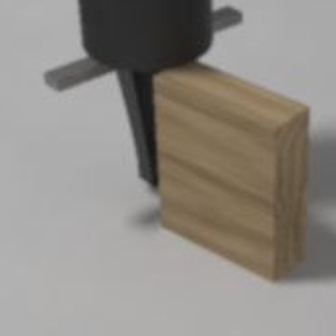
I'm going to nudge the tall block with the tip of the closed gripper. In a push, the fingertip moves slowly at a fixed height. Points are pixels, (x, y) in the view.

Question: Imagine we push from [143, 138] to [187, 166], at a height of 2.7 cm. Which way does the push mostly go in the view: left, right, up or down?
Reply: right

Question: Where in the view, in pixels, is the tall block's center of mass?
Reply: [231, 170]

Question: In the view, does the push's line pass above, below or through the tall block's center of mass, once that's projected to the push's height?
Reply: Through it

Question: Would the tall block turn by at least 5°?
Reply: No
